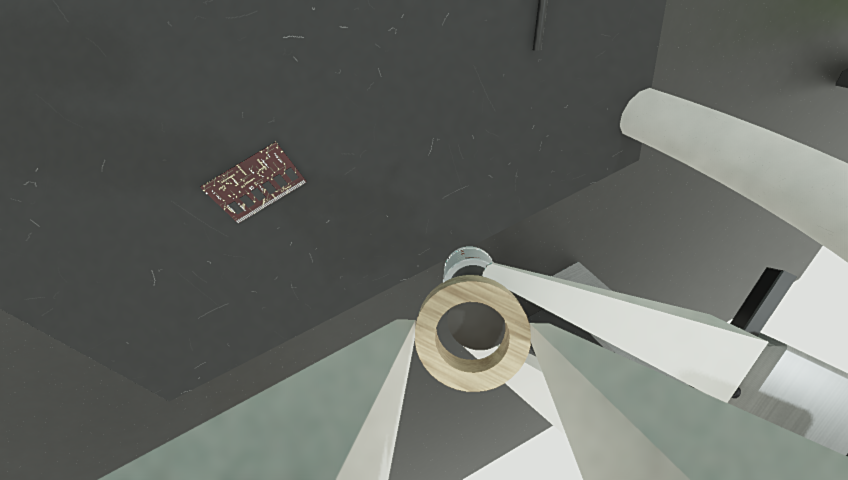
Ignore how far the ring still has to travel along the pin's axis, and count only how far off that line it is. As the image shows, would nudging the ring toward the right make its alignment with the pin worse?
No
